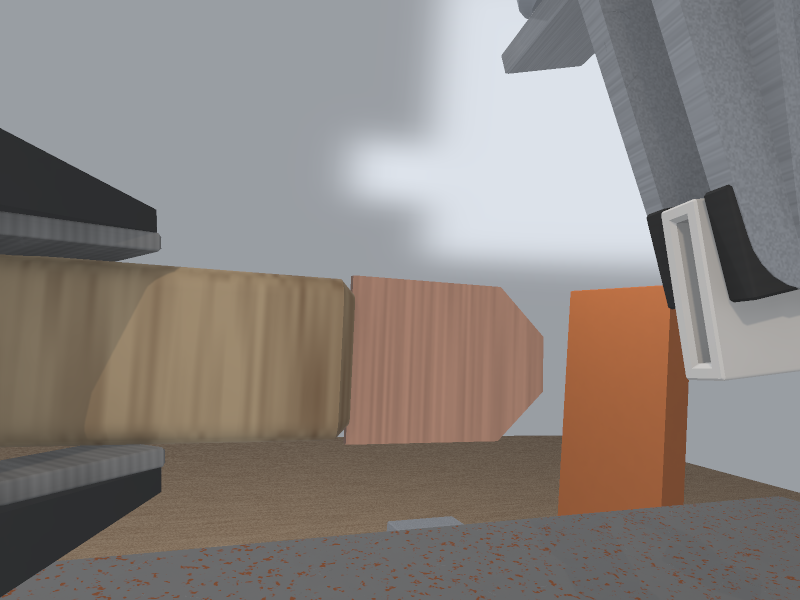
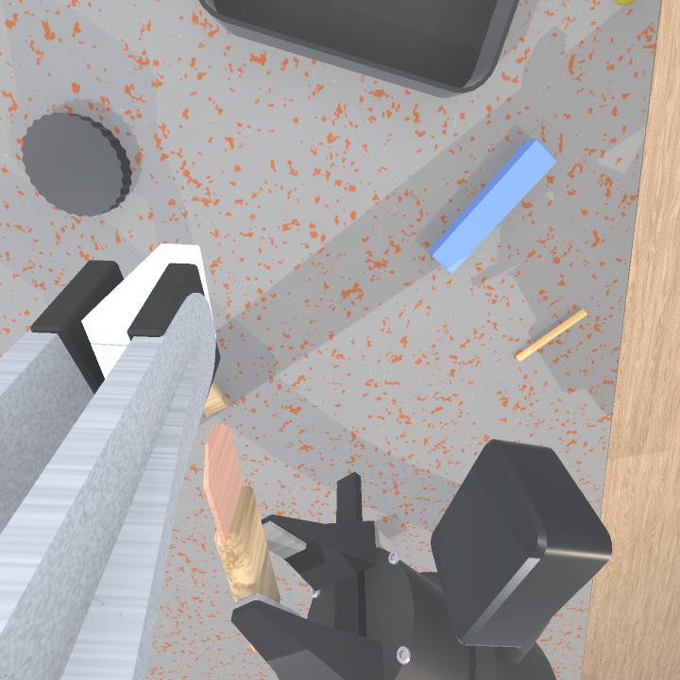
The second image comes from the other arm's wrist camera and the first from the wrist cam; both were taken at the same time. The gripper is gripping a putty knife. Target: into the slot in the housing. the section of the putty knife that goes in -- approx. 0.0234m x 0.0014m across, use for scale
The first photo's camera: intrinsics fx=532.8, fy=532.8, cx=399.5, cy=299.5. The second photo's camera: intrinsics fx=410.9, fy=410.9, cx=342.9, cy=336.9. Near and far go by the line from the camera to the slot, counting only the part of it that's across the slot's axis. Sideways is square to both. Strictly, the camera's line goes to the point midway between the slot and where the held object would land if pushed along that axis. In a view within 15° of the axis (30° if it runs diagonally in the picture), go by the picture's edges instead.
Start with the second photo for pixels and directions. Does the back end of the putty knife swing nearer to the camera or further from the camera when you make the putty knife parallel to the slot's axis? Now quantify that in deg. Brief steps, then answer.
Tip at x=211, y=432
50 mm back along its center line: x=244, y=546
If it were straight, that would be at x=233, y=529
The difference has a component of 21.4 px nearer to the camera
At about 2.68 px/mm, that's 21.4 / 2.68 = 8.0 mm
Its back end leans asin(8.0 / 50) = 9° that way, so its tip points further from the camera
Final answer: 9 degrees further
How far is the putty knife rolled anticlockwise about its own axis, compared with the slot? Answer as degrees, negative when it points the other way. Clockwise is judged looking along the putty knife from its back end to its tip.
-3
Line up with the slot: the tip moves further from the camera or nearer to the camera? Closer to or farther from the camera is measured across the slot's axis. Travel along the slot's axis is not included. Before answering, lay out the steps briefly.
The second photo: tip at x=211, y=432, slot at x=176, y=376
The first photo: tip at x=541, y=364, slot at x=689, y=291
Let g be the gap along the axis, d the offset away from the second photo's camera, and s the offset to the right in the second photo
s ≈ 4.6 mm
In the second photo it looks 17.9 mm out along the axis: 0.78 g - 0.62 d + 0.02 s = 17.9
In the first photo it looks 9.6 mm across the axis (down is positive): 0.92 d + 0.4 s = 9.6
Solving: g = 29.5 mm, d = 8.4 mm
Final answer: nearer
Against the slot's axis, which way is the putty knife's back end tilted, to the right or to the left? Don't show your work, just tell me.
right
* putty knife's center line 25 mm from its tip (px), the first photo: x=391, y=359
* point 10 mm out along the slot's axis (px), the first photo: x=639, y=295
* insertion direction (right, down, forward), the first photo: [0.97, -0.07, 0.22]
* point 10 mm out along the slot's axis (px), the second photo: x=185, y=408
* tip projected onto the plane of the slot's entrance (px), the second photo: x=192, y=349
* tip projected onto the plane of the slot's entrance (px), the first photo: x=698, y=347
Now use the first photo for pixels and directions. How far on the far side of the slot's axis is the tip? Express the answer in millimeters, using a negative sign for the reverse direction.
-0.3
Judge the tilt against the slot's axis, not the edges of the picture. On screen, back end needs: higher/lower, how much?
Lower, 7°
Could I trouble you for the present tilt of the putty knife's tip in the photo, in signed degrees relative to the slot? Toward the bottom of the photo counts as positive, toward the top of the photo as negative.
+7°
